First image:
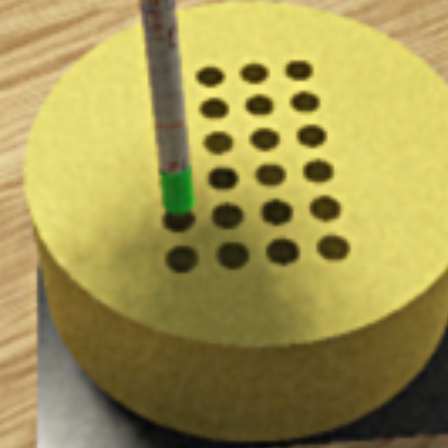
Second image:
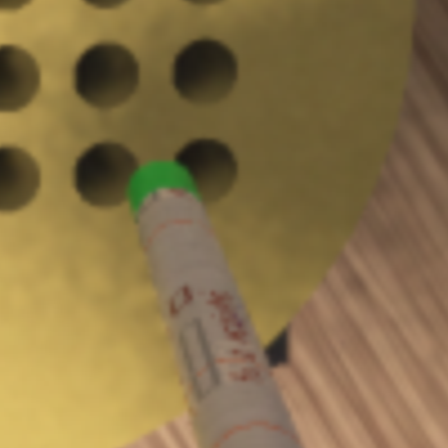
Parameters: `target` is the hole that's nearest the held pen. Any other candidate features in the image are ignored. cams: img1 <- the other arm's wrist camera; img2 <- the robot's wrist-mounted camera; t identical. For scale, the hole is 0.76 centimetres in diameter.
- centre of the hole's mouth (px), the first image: [178, 219]
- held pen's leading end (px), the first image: [179, 206]
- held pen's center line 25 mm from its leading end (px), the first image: [169, 114]
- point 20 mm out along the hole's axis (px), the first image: [175, 162]
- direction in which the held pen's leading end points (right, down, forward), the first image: [0.08, 0.79, 0.61]
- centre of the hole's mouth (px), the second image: [106, 175]
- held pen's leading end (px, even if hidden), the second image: [160, 190]
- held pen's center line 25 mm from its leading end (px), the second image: [184, 259]
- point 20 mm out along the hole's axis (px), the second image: [160, 217]
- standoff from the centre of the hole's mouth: 8.9 mm
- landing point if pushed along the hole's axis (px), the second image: [136, 172]
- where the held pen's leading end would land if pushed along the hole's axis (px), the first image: [180, 231]
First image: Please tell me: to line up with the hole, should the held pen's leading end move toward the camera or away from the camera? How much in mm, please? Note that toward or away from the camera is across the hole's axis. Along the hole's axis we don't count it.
away, 3.5 mm
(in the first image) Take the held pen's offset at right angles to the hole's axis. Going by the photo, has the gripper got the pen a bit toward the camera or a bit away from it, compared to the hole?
A bit toward the camera, 3.5 mm.
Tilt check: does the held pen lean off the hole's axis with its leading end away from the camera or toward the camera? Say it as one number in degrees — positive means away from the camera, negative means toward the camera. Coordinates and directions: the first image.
-12
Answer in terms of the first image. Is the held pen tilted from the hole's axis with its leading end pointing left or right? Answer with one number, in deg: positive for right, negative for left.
3
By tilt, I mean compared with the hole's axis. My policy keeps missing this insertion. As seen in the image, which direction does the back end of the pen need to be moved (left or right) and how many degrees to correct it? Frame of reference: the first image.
Right, 3 degrees
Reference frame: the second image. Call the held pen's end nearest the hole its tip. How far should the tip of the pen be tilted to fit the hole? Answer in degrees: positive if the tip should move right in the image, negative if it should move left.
-12°
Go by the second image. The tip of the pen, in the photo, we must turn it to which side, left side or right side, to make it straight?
left
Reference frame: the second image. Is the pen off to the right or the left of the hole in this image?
The right
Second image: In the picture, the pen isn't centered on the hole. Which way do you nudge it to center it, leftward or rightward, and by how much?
Leftward, 3.5 mm
